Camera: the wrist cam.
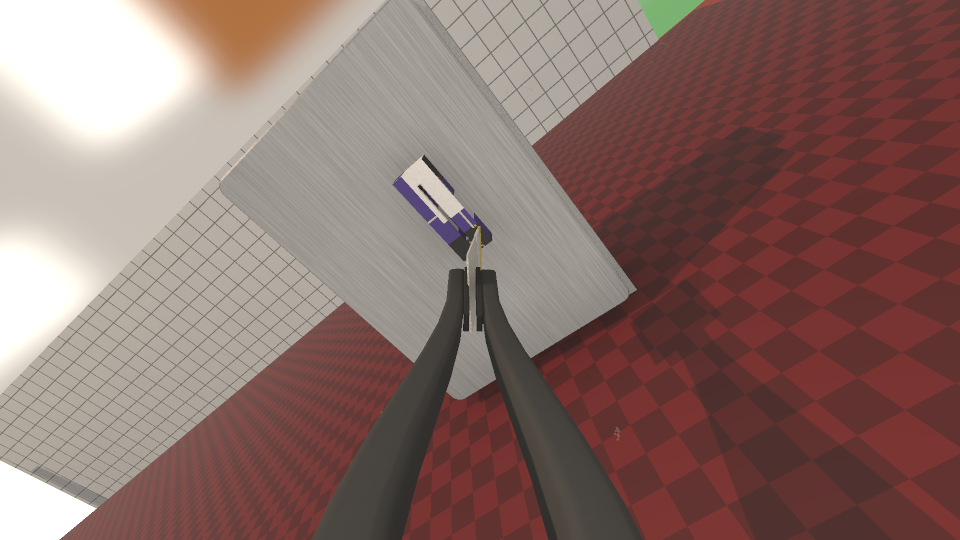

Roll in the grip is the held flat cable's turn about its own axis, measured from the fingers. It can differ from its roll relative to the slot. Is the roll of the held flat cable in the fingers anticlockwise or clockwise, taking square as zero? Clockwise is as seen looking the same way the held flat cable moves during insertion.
anticlockwise

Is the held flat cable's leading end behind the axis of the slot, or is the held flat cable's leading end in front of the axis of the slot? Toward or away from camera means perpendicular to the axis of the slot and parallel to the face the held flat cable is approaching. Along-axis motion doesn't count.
behind

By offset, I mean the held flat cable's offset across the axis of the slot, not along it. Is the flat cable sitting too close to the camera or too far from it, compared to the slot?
Too far

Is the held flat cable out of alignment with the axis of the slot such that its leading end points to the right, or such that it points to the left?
right

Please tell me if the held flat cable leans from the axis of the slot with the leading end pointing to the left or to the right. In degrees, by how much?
8 deg right
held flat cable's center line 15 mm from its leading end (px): [474, 278]
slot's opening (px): [443, 213]
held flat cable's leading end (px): [480, 260]

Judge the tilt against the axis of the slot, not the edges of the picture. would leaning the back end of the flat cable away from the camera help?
yes
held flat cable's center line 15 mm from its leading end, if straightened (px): [481, 281]

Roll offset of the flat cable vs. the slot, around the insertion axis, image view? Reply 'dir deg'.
cw 37

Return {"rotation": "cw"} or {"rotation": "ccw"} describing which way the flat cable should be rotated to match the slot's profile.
{"rotation": "ccw"}

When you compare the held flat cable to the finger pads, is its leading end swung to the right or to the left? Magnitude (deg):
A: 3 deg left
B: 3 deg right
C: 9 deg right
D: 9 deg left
C
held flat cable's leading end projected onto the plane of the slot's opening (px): [480, 250]
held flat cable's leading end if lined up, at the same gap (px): [442, 222]
